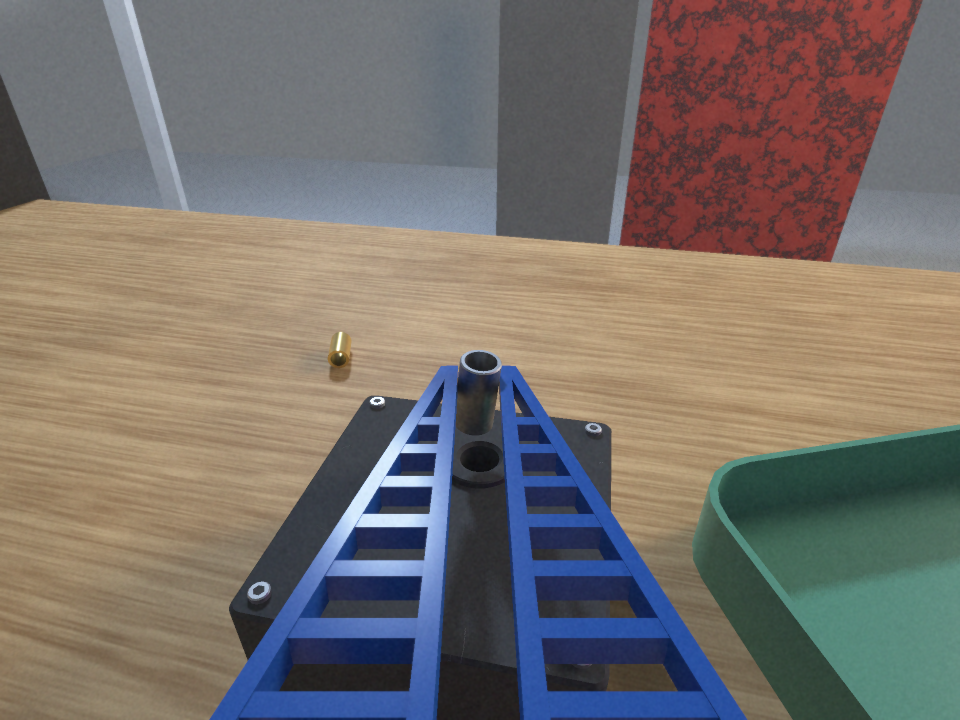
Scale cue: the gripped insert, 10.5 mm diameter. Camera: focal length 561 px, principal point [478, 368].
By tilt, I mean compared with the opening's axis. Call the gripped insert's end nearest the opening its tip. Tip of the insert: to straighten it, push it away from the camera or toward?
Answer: Toward

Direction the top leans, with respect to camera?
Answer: Toward the camera.

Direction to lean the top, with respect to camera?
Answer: Away from the camera.

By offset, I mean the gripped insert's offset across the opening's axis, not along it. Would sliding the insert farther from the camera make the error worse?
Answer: Yes

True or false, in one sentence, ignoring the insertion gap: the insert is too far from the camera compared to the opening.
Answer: True, it is too far from the camera.

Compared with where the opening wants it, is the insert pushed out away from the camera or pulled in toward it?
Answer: Pushed out

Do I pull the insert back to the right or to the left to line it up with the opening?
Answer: right

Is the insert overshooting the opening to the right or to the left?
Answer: left

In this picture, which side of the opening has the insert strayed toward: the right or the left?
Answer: It has strayed toward the left.

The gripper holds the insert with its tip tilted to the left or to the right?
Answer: The tip is tilted to the left.

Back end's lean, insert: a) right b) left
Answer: a

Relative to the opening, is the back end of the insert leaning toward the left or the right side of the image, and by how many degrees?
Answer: Toward the right side, 6 degrees
